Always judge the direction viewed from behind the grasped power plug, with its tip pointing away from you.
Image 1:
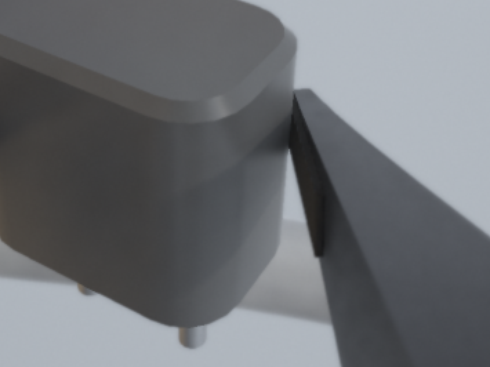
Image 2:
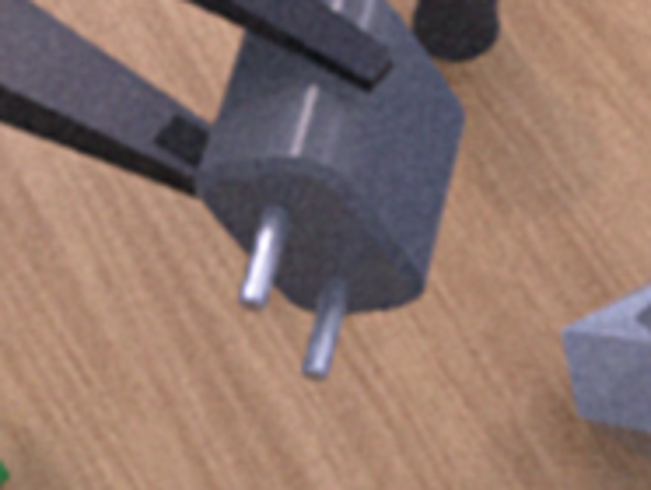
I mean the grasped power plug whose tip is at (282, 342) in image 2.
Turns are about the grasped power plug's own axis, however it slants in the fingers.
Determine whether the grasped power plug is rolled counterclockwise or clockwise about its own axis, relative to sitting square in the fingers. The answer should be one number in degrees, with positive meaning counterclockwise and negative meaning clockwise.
-32
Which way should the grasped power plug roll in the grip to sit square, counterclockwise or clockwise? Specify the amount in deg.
counterclockwise, 32°
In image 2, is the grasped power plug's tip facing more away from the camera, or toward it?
toward
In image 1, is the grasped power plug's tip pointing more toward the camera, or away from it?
away
